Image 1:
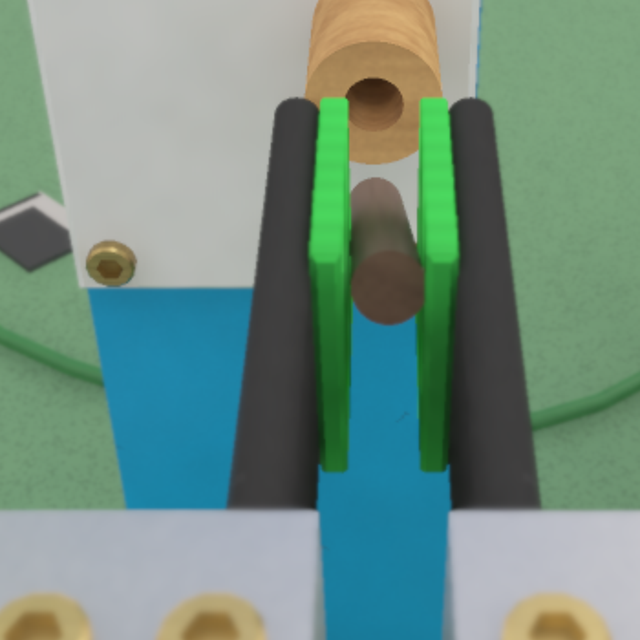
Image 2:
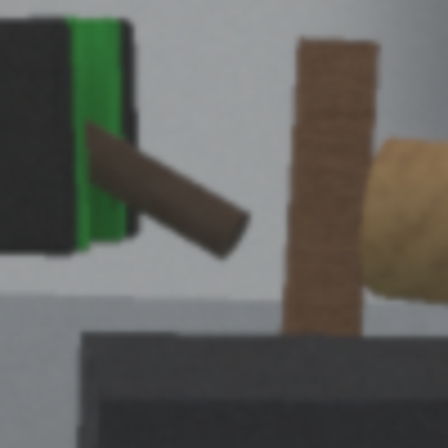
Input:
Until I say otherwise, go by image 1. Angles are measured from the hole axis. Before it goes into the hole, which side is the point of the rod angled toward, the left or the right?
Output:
It's angled toward the left.

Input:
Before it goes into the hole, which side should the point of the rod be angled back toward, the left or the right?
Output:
It should be angled back toward the right.

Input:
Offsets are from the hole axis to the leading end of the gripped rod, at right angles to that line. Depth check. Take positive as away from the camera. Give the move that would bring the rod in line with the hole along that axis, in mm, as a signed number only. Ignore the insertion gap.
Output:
-3.3

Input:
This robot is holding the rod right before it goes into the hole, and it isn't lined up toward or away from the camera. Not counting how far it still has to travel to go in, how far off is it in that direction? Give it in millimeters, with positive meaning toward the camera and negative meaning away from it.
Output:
-3.3 mm

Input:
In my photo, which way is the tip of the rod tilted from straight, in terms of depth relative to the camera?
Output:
Away from the camera

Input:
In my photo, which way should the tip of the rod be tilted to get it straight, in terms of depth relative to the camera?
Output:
Toward the camera

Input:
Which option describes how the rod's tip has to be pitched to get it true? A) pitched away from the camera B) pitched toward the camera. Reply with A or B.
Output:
B
